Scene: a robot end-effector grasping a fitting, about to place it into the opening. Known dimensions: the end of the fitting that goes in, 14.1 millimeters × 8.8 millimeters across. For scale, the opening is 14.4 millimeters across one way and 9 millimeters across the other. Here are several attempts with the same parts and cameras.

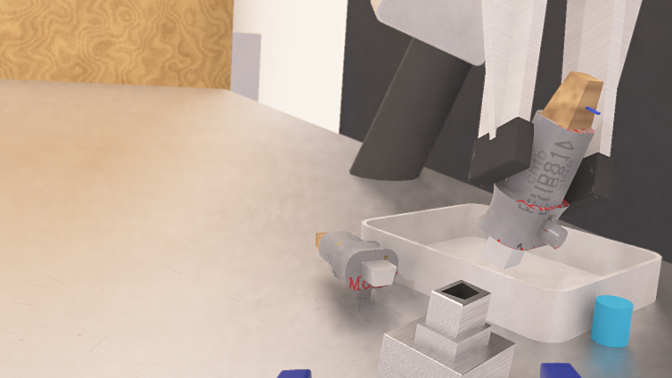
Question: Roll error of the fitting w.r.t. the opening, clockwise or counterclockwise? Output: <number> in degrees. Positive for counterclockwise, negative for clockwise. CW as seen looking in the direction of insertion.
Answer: -4

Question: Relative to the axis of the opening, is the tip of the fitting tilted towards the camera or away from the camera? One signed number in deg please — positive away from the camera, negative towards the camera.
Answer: 6

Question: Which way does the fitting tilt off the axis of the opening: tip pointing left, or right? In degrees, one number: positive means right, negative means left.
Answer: -12

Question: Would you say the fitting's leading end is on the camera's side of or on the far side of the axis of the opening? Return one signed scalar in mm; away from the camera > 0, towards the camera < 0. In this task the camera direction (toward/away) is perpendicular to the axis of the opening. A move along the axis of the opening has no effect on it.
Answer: -5.4
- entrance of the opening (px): (461, 291)
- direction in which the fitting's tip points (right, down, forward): [-0.35, 0.87, 0.34]
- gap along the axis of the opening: 16.4 mm

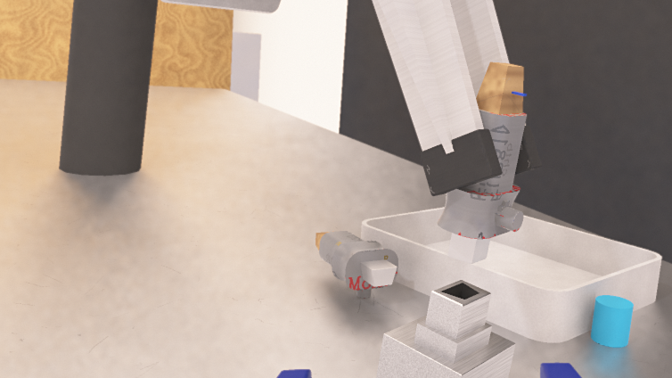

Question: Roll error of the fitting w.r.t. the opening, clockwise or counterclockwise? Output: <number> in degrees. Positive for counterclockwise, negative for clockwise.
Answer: 0

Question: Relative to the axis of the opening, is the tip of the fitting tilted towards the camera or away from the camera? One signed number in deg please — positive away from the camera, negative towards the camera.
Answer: 0

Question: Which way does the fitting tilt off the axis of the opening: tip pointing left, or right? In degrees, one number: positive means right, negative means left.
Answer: 0

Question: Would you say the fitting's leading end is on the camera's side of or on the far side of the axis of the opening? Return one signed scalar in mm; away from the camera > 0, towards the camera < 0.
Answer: 0.0
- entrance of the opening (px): (461, 291)
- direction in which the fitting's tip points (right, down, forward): [-0.17, 0.96, 0.23]
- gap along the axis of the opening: 13.1 mm
